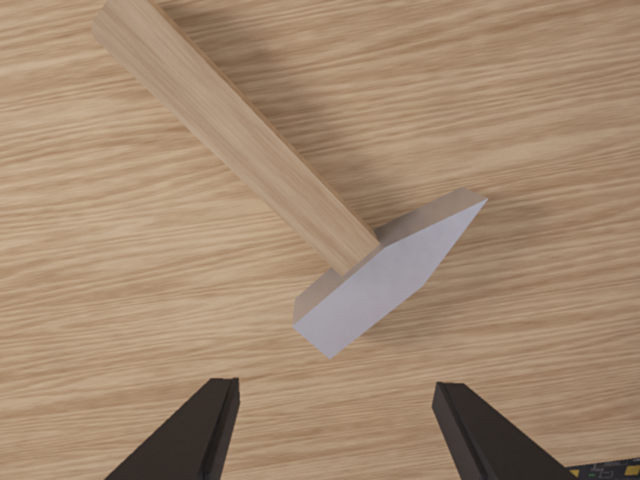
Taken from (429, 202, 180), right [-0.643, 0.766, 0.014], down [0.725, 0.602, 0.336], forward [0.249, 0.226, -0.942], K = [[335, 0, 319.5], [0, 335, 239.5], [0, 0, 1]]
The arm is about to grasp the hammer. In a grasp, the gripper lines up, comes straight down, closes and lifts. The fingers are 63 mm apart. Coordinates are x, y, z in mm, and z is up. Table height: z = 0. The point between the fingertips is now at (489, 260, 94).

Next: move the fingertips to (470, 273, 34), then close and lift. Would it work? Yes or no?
No
